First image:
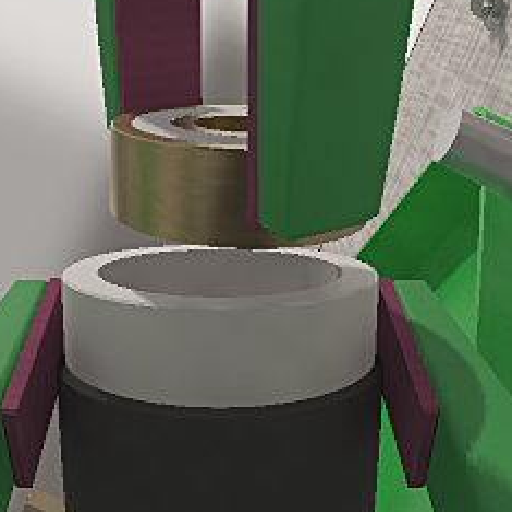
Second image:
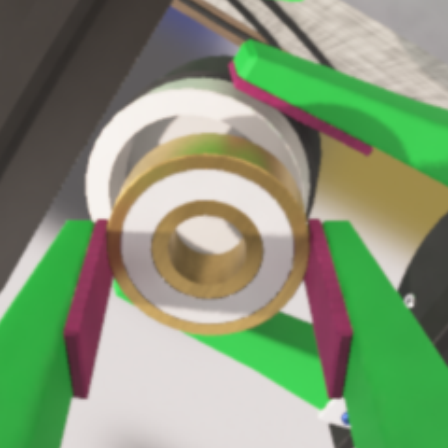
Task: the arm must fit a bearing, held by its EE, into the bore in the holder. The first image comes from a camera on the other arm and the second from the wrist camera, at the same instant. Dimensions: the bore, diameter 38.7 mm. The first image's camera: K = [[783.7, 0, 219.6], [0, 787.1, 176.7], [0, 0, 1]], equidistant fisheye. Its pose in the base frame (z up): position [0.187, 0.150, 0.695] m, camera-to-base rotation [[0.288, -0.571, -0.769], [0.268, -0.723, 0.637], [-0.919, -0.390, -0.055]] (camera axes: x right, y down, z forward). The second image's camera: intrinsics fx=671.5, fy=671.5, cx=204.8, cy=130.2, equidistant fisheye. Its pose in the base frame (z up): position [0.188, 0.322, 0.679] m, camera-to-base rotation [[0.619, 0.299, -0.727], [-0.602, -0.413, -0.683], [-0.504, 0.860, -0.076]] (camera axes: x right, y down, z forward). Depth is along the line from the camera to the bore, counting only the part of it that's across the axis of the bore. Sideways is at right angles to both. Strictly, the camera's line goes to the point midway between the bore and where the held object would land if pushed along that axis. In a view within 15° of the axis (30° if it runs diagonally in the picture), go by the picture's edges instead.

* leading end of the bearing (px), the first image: (239, 207)
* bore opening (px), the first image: (220, 269)
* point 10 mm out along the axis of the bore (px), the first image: (220, 206)
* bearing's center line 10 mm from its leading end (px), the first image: (242, 141)
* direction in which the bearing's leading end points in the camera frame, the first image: [-0.03, 0.97, 0.23]
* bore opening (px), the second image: (191, 200)
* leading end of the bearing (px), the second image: (210, 222)
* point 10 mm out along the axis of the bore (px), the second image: (180, 217)
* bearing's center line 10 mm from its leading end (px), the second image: (207, 245)
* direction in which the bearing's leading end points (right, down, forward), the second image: [0.06, -0.30, 0.95]
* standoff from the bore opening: 10.4 mm
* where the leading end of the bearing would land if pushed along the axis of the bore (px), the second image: (220, 204)
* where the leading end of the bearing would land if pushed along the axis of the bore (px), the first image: (239, 276)

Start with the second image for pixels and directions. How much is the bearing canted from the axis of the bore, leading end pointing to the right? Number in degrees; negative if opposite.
-9

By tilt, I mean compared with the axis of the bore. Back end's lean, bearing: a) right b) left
a

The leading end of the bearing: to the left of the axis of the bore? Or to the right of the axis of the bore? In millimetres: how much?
5.8 mm right

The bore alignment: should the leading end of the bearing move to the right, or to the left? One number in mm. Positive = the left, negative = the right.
+5.8
